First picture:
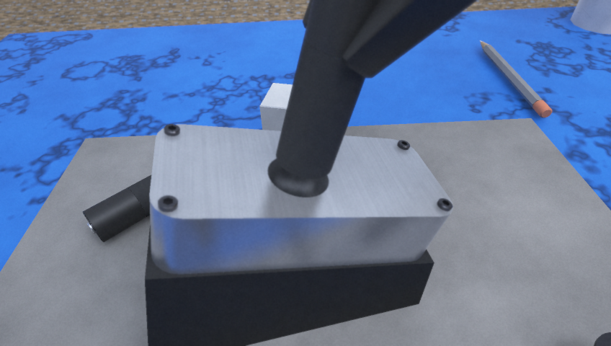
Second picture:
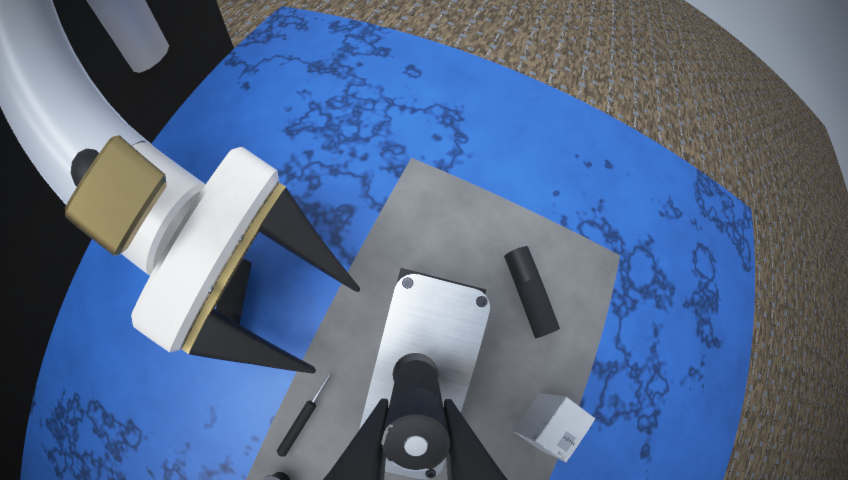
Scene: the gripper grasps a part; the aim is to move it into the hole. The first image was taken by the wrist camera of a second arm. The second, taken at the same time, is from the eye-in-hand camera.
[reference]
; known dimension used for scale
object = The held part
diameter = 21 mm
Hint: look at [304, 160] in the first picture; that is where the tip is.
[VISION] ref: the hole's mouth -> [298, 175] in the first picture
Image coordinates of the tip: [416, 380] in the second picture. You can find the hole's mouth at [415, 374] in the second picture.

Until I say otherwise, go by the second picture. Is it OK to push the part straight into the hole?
Yes. It's lined up and straight, so guide it straight in.
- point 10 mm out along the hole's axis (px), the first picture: [304, 154]
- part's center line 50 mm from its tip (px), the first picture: [346, 22]
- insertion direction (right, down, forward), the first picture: [-0.24, 0.75, 0.61]
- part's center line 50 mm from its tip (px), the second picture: [416, 419]
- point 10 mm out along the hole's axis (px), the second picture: [415, 380]
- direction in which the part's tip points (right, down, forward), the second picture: [-0.02, 0.10, 1.00]
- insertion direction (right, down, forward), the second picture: [-0.02, 0.10, 1.00]
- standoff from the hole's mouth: 6.7 mm
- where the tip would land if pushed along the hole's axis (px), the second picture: [416, 376]
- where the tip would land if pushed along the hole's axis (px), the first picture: [299, 174]
